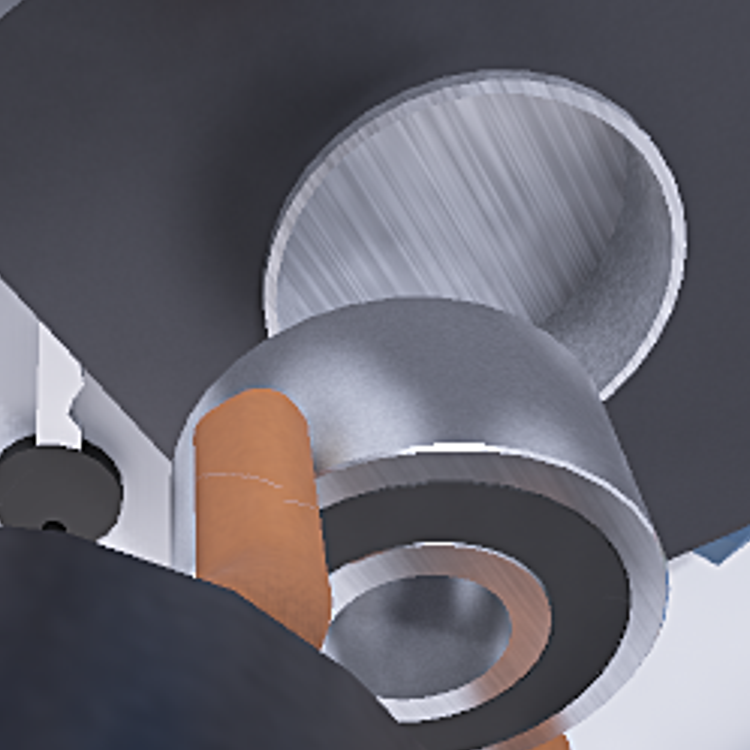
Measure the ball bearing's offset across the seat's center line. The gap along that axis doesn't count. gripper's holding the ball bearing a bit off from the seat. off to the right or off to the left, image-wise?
to the left
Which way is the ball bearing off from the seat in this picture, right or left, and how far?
Left, 13.4 mm
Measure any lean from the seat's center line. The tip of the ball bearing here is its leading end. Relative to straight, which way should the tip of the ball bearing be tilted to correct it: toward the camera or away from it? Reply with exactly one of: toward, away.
away
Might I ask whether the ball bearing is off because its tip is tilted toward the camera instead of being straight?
Yes
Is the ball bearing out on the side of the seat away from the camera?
Yes
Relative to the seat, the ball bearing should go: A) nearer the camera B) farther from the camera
A
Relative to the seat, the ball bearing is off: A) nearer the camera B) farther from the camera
B
